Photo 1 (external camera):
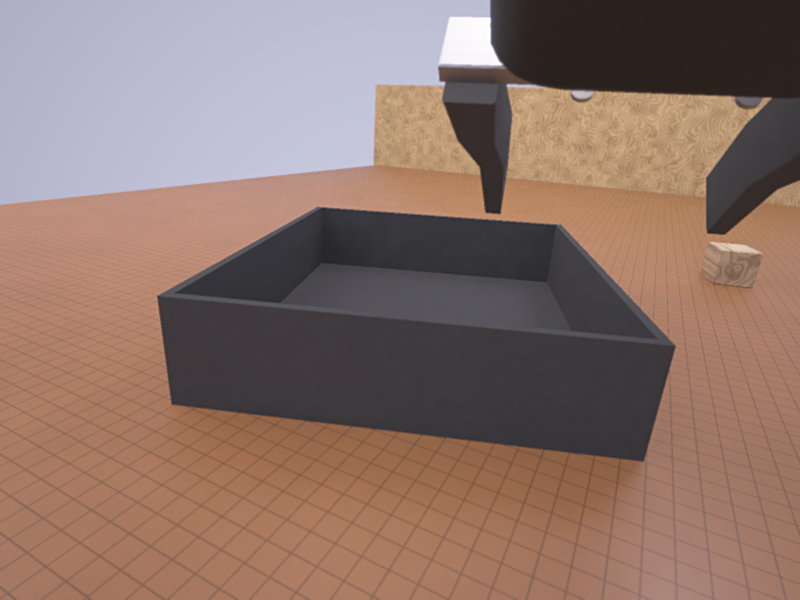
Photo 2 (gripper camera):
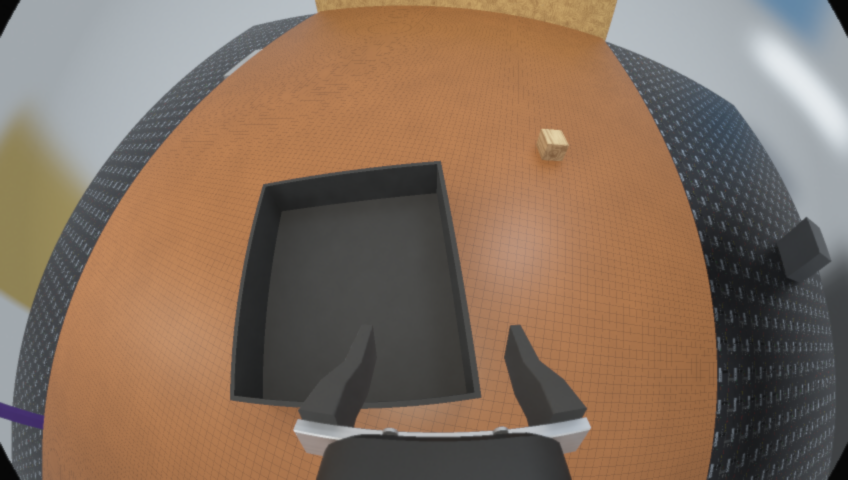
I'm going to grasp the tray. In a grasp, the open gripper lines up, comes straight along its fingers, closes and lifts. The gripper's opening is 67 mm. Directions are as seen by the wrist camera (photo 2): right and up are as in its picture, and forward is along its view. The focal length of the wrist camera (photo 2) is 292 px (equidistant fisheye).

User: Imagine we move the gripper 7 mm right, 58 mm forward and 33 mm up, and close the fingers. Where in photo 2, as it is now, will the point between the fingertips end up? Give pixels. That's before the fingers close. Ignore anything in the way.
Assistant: (446, 267)

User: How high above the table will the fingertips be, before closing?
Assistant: 53 mm

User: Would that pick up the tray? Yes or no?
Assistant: No

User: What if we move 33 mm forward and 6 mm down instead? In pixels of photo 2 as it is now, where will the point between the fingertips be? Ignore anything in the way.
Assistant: (438, 334)

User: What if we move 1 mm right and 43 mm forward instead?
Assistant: (438, 321)

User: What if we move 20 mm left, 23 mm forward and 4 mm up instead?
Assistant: (403, 323)

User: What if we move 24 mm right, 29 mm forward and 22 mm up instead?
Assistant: (479, 290)

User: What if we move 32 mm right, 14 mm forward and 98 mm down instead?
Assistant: (485, 462)

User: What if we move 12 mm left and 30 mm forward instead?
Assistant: (419, 327)

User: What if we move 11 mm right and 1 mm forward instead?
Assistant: (462, 343)

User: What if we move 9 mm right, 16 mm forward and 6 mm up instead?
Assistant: (455, 323)
